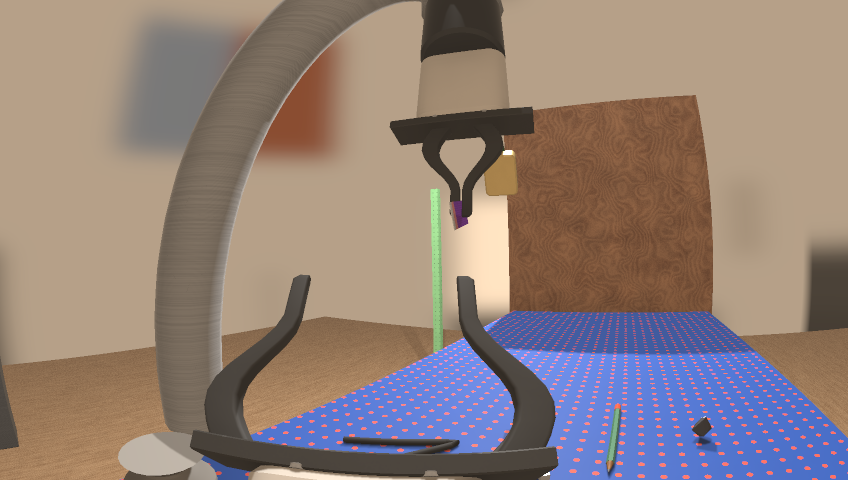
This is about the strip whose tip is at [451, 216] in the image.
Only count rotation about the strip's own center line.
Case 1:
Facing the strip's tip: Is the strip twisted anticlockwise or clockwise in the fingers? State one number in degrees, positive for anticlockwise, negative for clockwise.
7.2

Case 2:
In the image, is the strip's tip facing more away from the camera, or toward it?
Toward

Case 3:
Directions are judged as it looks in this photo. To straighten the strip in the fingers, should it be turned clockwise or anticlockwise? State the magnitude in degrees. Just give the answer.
Clockwise, 7.2 degrees

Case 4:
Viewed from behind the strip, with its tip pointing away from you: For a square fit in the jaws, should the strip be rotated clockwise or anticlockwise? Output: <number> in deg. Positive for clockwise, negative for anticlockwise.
-7.2
